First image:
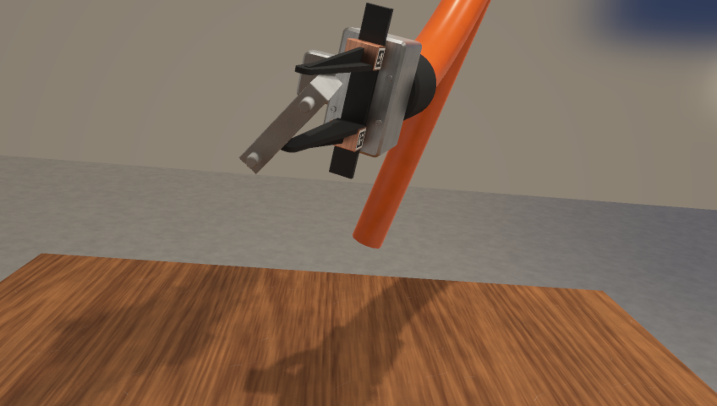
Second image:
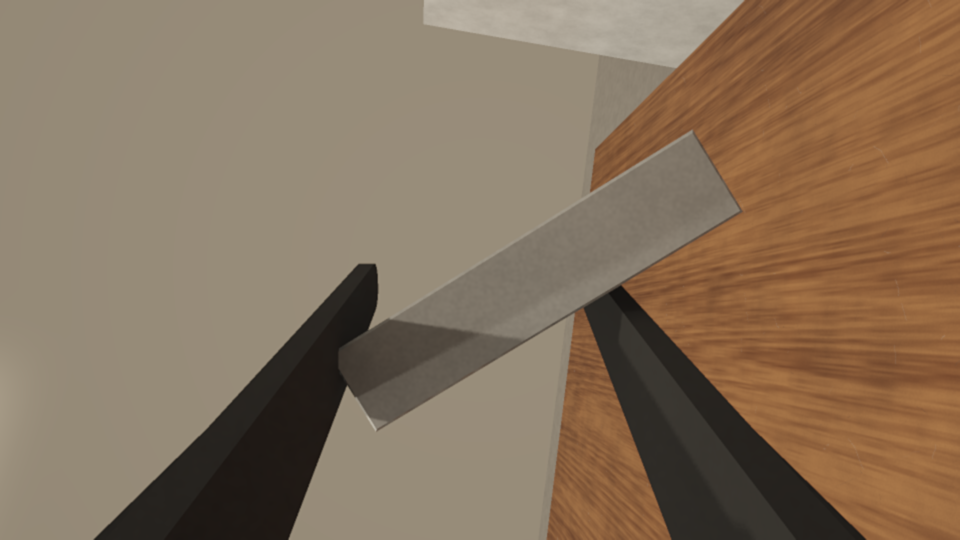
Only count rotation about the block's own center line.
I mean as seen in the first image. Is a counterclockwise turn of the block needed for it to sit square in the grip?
Yes

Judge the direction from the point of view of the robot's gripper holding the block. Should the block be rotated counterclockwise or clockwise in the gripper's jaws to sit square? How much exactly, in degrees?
Clockwise, 32°

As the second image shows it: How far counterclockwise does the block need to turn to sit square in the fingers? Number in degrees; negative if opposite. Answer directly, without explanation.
-32

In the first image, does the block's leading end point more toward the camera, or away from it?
Toward

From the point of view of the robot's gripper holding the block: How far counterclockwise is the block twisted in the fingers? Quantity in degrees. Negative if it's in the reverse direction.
32
